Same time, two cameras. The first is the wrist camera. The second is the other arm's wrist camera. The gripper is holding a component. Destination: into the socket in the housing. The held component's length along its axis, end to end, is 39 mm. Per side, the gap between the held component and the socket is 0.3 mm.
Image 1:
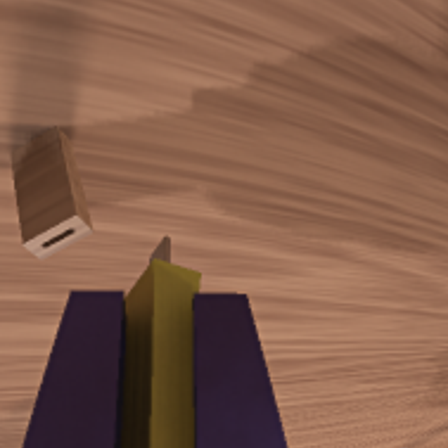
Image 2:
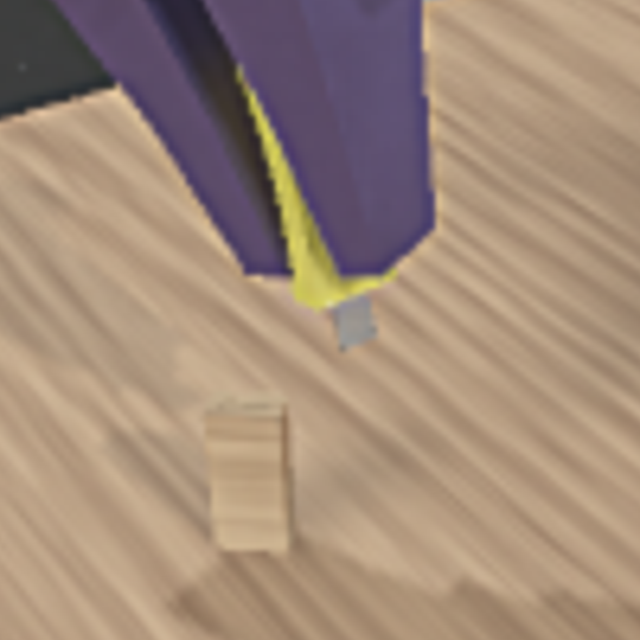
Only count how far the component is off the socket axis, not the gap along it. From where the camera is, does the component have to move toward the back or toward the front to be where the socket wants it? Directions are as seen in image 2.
back

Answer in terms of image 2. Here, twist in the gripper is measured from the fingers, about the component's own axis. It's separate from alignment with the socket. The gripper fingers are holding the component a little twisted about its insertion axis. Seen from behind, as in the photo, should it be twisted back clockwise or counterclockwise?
Counterclockwise

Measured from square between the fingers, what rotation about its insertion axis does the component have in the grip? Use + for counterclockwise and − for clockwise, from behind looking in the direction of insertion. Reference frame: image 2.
-24°

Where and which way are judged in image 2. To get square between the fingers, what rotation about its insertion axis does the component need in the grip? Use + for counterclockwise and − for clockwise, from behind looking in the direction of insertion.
24°

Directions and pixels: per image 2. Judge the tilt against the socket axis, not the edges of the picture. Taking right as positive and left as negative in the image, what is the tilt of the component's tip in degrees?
11°

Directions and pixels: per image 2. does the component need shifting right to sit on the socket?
no

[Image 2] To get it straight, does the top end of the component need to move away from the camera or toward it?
Toward

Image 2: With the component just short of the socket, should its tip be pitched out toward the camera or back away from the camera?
Back away from the camera

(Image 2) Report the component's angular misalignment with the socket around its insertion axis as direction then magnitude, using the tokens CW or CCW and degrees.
CCW 41
